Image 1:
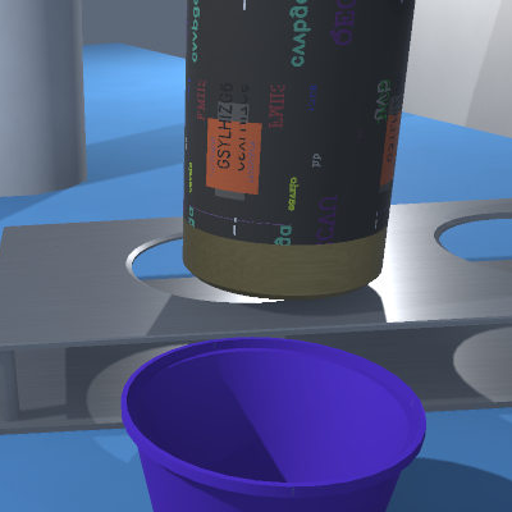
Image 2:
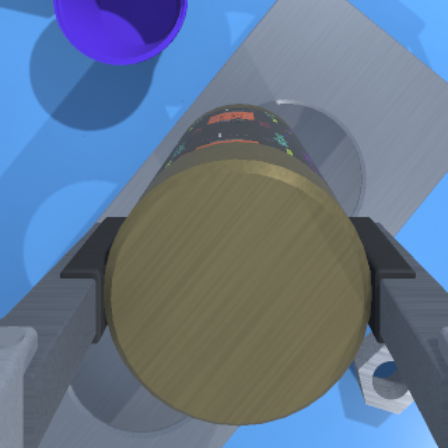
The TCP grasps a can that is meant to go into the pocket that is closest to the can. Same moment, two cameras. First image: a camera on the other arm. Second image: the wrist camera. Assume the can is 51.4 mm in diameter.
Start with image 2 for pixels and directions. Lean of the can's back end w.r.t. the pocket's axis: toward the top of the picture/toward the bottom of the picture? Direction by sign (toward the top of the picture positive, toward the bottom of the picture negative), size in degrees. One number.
-1
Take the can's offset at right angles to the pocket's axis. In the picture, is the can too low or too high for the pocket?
It's too high in the picture.
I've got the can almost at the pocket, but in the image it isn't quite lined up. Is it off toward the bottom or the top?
top
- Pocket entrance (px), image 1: (235, 260)
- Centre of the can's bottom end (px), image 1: (279, 266)
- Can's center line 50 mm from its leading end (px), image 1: (292, 73)
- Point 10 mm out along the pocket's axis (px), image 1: (236, 227)
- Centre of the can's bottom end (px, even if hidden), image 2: (239, 168)
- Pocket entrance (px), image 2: (286, 179)
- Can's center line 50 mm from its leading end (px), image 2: (238, 212)
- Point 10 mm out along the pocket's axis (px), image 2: (289, 186)
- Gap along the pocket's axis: 4.1 mm
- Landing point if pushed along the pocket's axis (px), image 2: (239, 166)
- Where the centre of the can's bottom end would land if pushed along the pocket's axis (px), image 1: (278, 281)
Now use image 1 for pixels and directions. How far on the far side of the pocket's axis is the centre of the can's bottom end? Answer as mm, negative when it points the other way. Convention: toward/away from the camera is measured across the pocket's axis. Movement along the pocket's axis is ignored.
-15.5
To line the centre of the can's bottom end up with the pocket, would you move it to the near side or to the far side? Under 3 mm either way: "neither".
Far side
